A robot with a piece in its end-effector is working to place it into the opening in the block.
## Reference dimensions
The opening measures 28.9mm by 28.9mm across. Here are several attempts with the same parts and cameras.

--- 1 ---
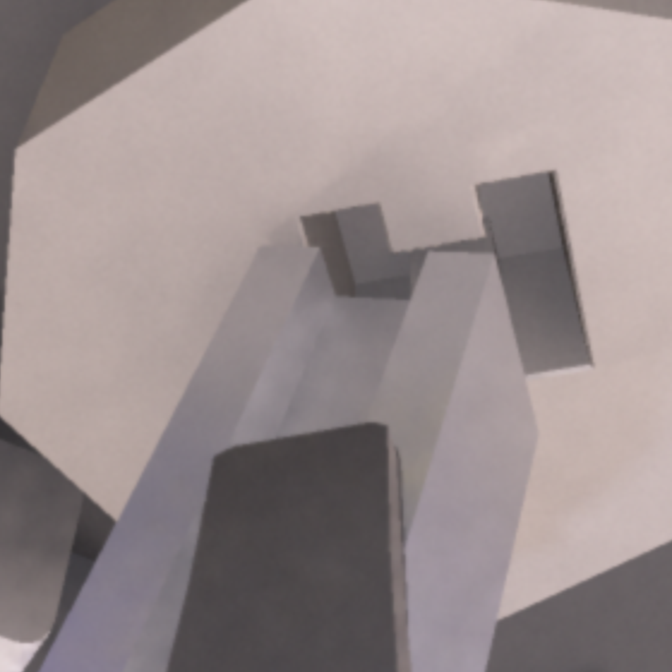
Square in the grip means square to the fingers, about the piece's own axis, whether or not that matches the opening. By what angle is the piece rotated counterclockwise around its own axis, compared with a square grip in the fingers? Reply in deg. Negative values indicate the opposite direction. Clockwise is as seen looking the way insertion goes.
0

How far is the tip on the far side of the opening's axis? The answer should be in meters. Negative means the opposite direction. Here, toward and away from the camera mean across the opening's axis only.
0.0015

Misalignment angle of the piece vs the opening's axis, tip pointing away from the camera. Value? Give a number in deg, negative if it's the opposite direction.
-5

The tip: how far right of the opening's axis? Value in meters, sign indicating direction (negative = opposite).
-0.0060

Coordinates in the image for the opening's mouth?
[449, 295]

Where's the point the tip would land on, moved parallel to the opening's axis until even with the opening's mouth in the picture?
[399, 309]

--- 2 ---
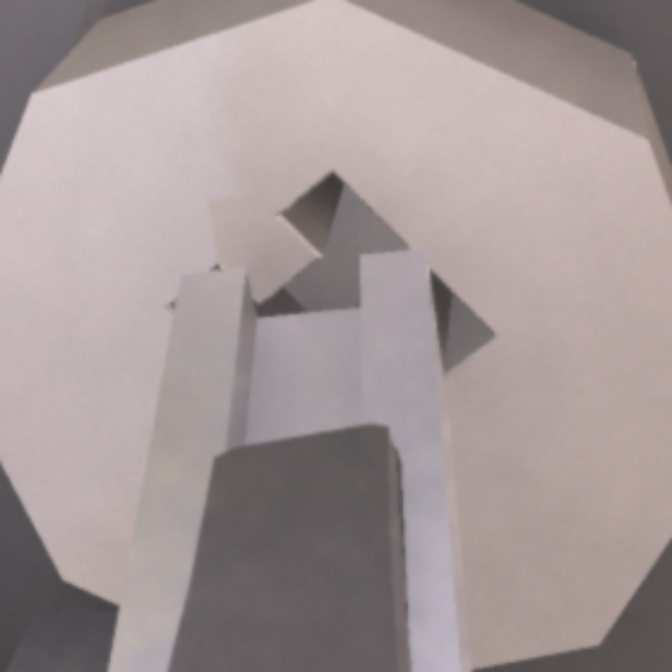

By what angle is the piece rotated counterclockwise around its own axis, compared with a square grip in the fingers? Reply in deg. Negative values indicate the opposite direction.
-6

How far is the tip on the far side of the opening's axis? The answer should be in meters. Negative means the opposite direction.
-0.0028

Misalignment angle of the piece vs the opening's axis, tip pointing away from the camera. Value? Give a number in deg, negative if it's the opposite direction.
-6

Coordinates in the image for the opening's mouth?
[330, 322]

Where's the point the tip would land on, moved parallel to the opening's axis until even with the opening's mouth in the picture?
[334, 303]

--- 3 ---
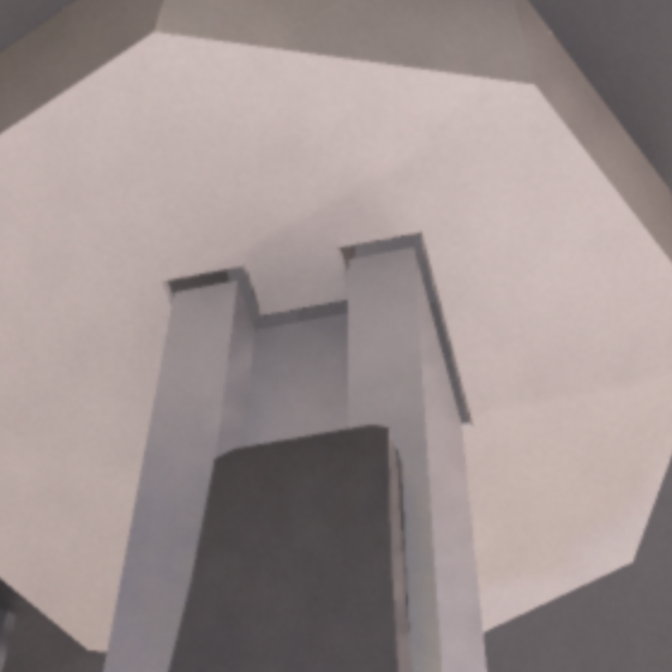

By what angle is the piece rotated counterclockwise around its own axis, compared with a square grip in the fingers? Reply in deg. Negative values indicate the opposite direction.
0

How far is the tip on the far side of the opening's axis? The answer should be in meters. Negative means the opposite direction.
0.0000

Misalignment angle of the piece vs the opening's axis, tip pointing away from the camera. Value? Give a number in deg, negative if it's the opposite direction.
0

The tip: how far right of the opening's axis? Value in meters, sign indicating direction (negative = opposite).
0.0000

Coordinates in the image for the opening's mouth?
[322, 356]

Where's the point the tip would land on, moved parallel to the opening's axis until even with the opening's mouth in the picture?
[322, 356]

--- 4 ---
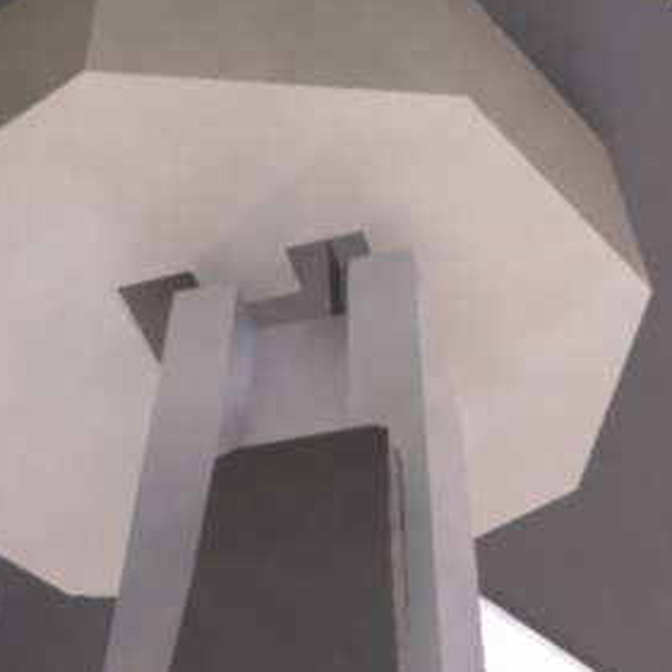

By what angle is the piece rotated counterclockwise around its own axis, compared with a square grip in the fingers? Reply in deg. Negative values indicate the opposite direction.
0

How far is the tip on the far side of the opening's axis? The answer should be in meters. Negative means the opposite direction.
-0.0031

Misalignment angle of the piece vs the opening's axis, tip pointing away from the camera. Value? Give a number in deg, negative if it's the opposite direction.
8

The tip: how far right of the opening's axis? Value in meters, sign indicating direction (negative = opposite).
0.0056

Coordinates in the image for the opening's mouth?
[274, 342]

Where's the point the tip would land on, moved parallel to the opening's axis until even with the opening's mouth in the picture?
[320, 322]

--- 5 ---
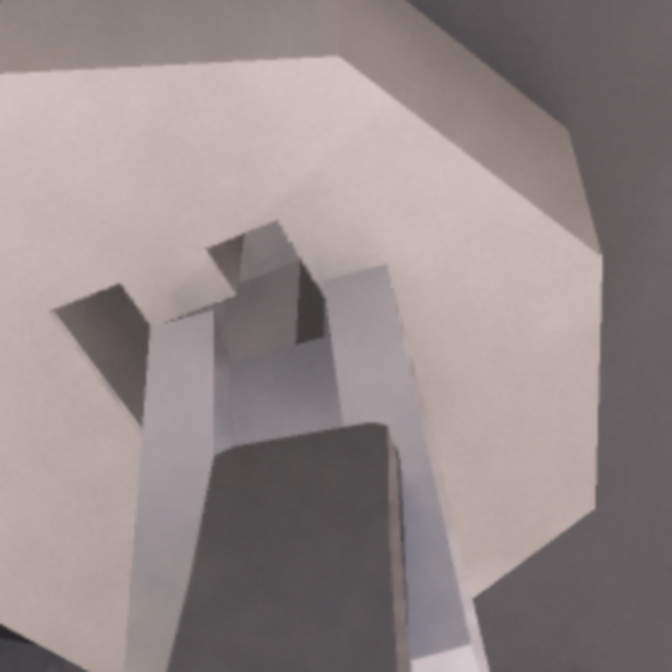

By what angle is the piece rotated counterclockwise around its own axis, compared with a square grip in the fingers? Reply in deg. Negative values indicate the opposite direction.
0

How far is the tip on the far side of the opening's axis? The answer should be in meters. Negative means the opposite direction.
0.0016

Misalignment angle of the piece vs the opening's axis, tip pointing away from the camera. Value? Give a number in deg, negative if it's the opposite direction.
7

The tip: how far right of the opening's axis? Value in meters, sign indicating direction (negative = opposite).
0.0091

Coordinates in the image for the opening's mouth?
[223, 357]

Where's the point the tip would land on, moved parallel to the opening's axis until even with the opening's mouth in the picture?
[299, 373]

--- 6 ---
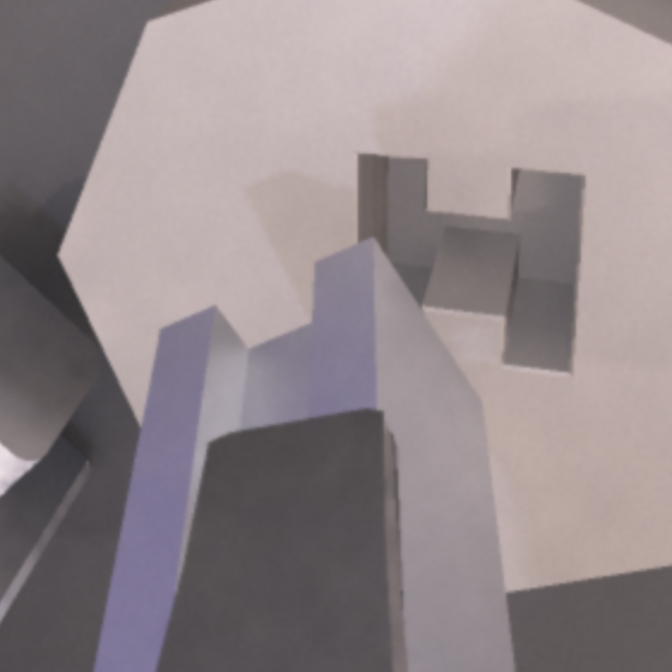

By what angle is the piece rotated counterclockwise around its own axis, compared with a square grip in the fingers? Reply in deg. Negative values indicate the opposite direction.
15

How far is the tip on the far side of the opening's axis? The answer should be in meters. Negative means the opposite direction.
0.0036

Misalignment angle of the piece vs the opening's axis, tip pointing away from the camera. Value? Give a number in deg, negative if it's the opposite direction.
-5

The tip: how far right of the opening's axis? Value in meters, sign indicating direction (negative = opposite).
-0.0125

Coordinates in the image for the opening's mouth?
[464, 265]

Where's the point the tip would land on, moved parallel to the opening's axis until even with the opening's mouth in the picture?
[367, 256]

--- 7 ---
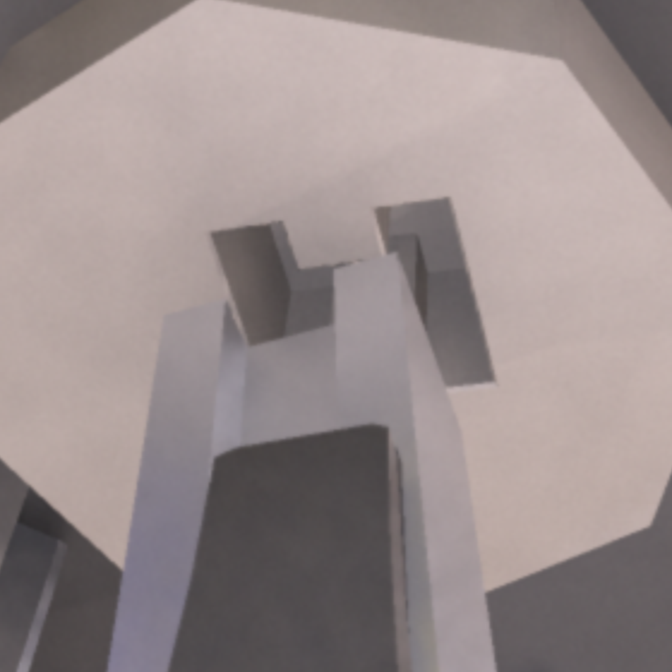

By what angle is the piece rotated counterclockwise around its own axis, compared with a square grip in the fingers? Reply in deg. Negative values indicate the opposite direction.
4

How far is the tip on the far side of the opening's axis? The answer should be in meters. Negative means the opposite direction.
0.0015

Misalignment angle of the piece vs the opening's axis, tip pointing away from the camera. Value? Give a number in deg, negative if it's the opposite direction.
3

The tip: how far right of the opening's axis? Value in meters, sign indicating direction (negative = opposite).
-0.0036

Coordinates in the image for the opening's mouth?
[354, 311]

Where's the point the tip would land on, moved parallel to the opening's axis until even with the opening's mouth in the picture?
[324, 317]

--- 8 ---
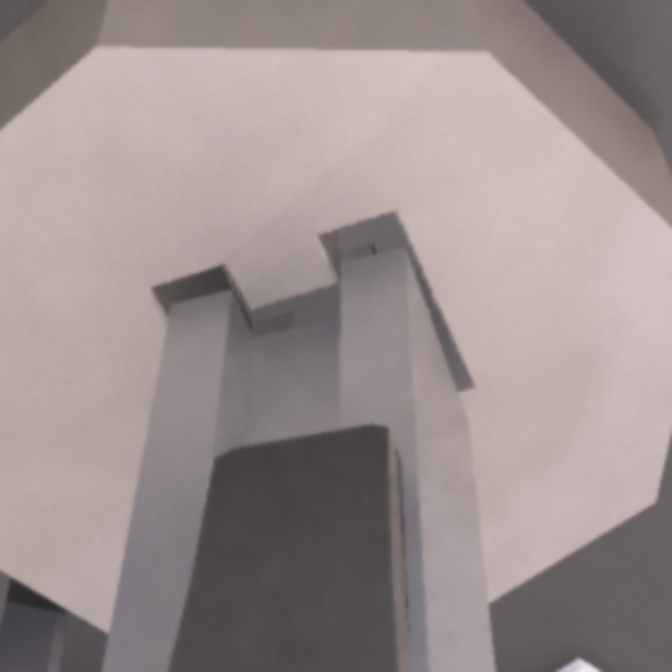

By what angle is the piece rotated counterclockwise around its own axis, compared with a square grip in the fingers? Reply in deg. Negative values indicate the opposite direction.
4

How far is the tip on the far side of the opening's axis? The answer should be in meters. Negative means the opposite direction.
0.0024

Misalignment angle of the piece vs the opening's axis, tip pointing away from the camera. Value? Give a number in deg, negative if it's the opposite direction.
2

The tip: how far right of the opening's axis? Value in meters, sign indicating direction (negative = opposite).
0.0007

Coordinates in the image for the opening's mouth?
[316, 342]

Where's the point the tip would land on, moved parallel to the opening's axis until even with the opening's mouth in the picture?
[323, 357]
